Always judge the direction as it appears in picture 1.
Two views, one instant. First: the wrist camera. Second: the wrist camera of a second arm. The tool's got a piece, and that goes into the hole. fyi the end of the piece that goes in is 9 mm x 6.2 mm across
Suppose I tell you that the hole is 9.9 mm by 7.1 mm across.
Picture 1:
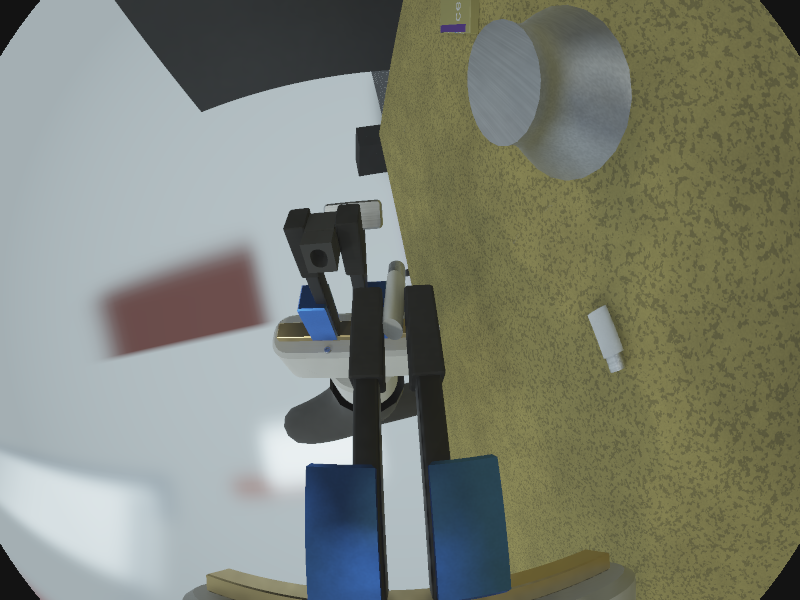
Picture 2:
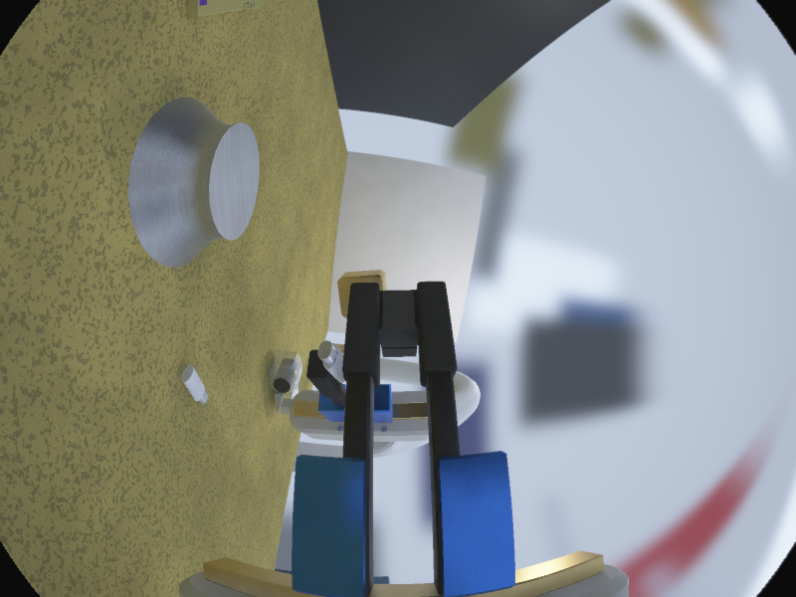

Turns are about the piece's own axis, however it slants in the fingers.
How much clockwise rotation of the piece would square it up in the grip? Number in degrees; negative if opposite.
8
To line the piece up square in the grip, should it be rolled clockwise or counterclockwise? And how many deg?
clockwise, 8°
